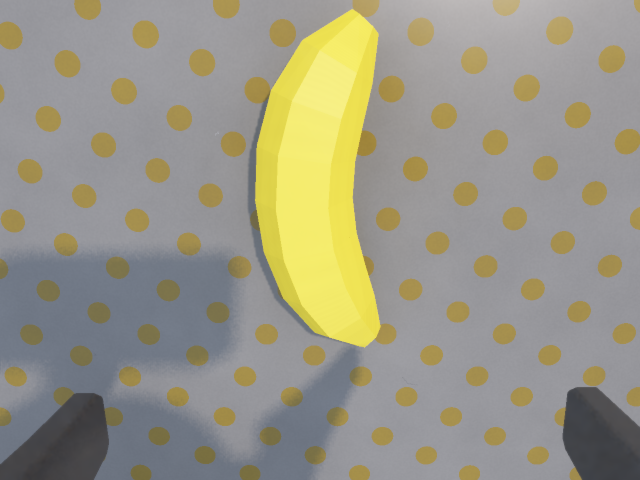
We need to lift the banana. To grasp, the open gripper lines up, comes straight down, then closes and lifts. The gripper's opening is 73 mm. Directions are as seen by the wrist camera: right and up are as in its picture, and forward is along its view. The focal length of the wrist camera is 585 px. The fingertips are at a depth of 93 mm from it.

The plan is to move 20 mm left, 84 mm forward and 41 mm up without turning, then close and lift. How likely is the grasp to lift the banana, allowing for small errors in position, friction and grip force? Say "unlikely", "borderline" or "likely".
borderline
